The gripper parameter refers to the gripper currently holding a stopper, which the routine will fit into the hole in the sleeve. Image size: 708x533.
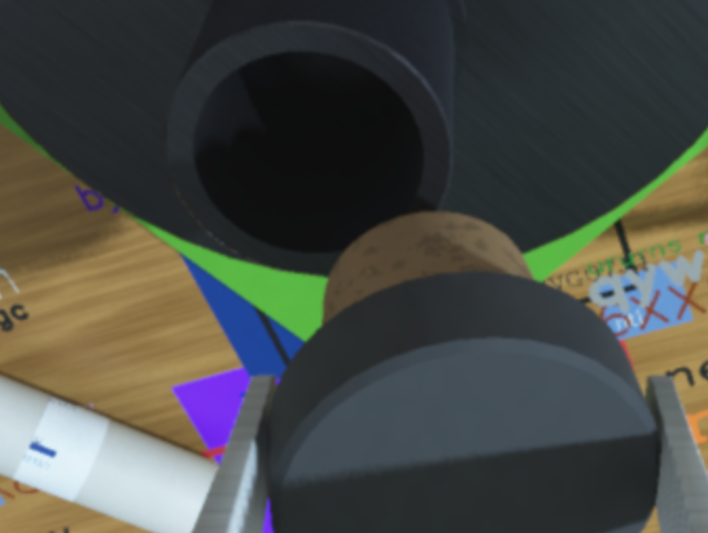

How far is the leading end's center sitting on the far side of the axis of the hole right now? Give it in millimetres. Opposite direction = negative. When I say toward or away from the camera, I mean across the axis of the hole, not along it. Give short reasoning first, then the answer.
Leading end at [428, 301], hole at [308, 157]
Gap along the axis ≈ 12.8 mm
Pushed straight in, it lands at [430, 247]
Its miss has a component of 76.3 px away from the camera
Scale that way ≈ 6.27 px/mm
Offset = 76.3 / 6.27 = 12.2 mm
Final answer: +12.2
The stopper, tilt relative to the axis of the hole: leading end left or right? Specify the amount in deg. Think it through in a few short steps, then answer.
Leading end at [428, 301]
30 mm back along its center line: [461, 457]
If it were straight, that would be at [423, 461]
The difference has a component of 37.6 px right
At about 9.0 px/mm, that's 37.6 / 9.0 = 4.2 mm
Its back end leans asin(4.2 / 30) = 8° that way, so its leading end points left
Final answer: 8 degrees left
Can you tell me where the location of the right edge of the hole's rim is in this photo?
[423, 170]
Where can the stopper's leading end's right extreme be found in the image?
[530, 304]
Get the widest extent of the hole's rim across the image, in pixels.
232
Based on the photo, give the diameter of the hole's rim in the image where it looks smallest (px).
199
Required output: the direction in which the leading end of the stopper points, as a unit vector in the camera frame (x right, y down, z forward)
[-0.14, -0.55, 0.82]
